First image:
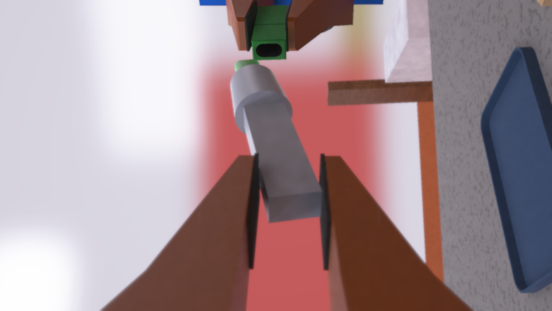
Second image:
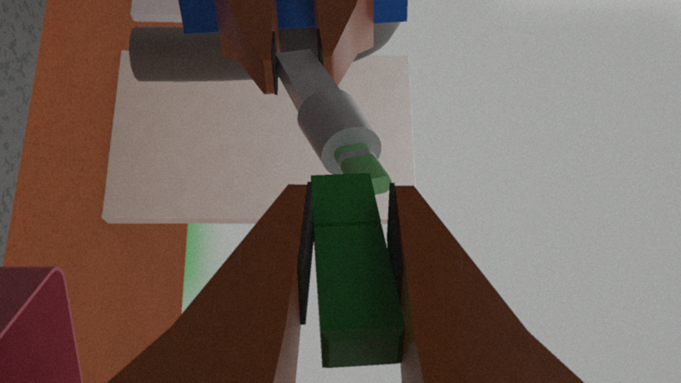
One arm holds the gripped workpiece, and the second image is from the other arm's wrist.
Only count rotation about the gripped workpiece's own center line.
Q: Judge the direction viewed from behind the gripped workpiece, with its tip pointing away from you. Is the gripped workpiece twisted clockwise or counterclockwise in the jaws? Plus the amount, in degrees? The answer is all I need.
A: 0 degrees

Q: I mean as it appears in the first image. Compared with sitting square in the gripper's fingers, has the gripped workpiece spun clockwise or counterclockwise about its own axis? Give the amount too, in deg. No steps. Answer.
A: 0 degrees

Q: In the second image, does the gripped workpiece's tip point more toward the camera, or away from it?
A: Toward
